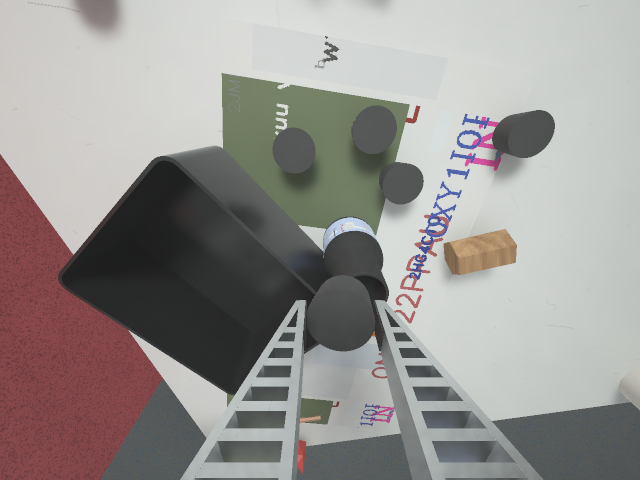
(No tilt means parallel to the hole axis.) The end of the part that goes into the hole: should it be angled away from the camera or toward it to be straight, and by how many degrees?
Toward the camera, 12°
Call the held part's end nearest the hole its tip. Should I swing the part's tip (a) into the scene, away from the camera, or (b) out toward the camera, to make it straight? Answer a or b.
b
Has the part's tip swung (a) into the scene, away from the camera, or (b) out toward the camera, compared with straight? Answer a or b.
a
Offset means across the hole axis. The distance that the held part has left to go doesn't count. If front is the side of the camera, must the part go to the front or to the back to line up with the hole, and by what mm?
To the back, 17.7 mm.
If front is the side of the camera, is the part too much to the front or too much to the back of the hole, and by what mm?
Too much to the front, 17.7 mm.
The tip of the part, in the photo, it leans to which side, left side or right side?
right
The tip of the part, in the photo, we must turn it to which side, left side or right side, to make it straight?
left
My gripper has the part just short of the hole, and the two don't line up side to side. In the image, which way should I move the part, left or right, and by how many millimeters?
Right, 11.9 mm
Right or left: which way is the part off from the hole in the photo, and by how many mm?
Left, 11.9 mm
